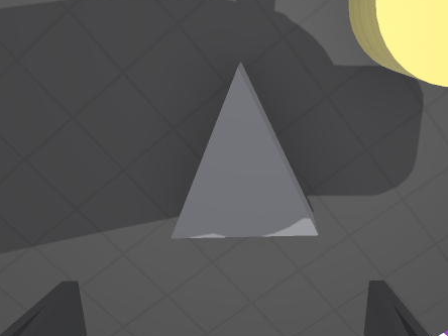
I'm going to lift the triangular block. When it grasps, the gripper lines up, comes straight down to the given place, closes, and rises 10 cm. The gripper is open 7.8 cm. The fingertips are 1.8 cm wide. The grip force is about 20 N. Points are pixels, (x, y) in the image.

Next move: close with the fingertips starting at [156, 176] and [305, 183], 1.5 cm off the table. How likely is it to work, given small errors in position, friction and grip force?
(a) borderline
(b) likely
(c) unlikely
a
